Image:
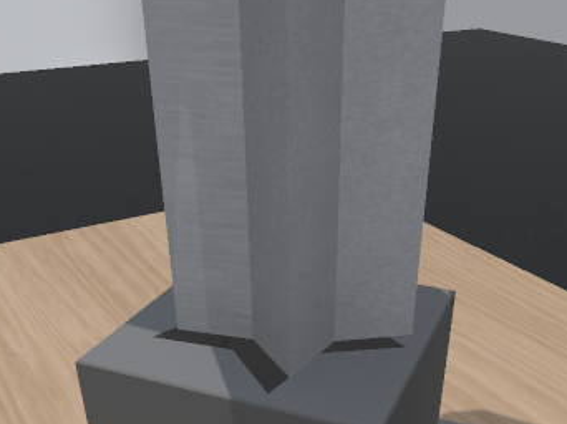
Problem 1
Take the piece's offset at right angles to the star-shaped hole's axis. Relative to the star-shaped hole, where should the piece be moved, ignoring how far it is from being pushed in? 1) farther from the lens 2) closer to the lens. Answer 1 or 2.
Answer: 1
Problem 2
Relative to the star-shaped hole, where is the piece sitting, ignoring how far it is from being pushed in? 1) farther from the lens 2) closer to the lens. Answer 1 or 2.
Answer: 2
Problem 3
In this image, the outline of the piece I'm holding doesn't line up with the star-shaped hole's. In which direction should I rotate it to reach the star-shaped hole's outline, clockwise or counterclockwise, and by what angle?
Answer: Clockwise, 2°.
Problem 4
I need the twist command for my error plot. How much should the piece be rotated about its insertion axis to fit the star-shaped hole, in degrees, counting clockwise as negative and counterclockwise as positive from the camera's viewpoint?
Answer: -2°
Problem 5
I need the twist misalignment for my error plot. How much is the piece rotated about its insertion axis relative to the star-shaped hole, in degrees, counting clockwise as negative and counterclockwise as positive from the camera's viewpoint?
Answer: 2°
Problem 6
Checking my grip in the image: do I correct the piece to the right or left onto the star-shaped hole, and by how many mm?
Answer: Left, 3 mm
